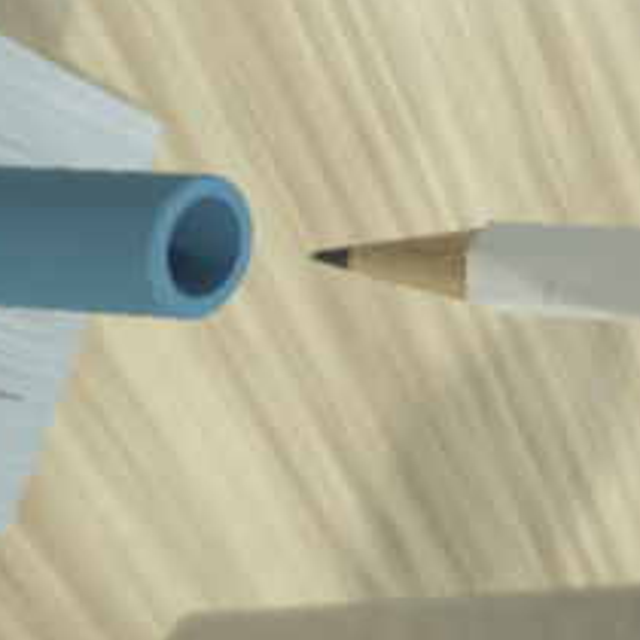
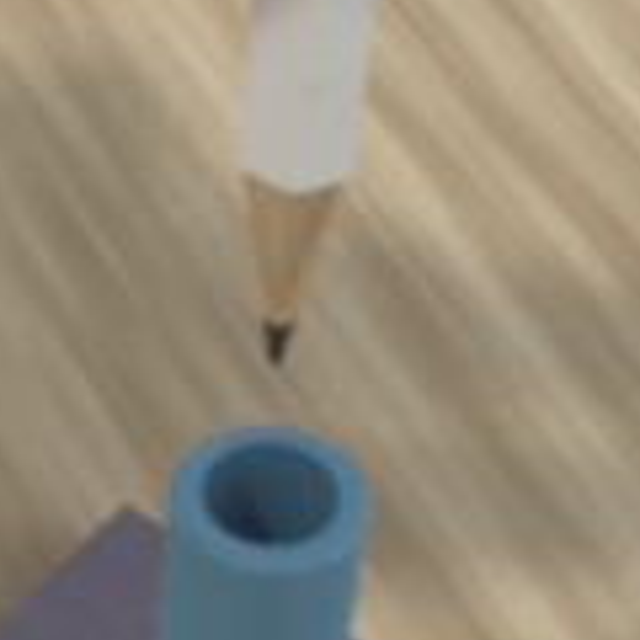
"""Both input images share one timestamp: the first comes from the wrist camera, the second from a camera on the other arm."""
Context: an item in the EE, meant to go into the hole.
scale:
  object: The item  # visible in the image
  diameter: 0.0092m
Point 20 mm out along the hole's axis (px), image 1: [366, 255]
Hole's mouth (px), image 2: [270, 493]

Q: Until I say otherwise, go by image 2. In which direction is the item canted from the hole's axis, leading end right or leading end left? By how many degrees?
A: 0°
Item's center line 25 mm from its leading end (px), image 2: [303, 100]
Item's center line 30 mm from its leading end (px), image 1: [574, 271]
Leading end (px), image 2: [274, 361]
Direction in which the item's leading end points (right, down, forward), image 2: [-0.06, 0.74, 0.67]
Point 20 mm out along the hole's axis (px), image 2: [291, 305]
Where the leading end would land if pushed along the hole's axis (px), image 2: [260, 494]

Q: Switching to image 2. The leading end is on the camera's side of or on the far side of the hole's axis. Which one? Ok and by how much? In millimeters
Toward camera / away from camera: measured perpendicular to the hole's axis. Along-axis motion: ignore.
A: Camera's side, 0.1 mm
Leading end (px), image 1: [314, 255]

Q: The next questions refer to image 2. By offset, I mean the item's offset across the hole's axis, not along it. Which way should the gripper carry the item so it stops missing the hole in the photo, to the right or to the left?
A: It should carry it to the right.

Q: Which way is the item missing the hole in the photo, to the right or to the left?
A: It's missing it to the left.
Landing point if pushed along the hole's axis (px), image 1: [199, 249]
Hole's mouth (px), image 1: [205, 246]

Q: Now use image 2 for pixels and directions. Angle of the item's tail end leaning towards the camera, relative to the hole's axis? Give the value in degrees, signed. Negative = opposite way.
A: 0
